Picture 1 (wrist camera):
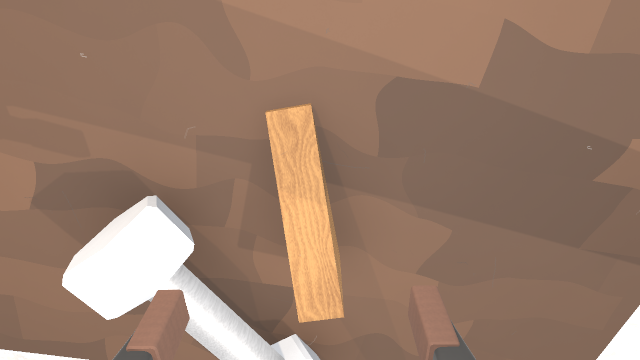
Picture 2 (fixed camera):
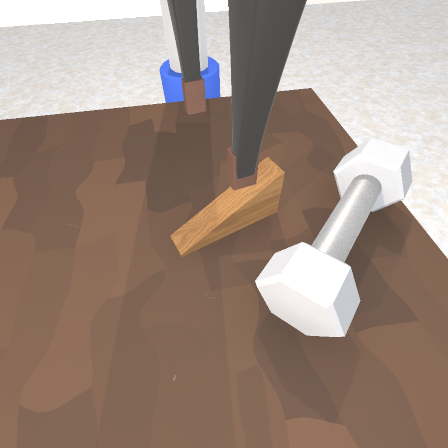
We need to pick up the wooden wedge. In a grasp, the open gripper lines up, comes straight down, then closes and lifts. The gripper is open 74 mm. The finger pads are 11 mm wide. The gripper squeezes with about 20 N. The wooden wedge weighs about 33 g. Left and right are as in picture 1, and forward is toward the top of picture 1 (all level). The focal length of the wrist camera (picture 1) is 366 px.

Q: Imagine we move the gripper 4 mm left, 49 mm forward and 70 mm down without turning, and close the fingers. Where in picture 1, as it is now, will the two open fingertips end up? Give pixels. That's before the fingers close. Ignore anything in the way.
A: (211, 104) and (378, 100)

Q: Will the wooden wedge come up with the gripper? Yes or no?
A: No

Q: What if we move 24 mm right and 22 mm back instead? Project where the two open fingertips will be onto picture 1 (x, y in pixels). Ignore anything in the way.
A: (262, 349) and (468, 346)

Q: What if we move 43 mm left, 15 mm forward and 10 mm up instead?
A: (20, 291) and (274, 287)

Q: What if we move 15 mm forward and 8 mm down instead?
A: (187, 254) and (409, 250)

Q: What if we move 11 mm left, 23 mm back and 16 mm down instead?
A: (183, 315) and (367, 313)

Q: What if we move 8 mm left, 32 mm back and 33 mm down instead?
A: (204, 300) and (367, 297)

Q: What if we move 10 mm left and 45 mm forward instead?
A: (122, 184) and (389, 178)

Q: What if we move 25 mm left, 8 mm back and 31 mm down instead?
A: (154, 261) and (330, 258)
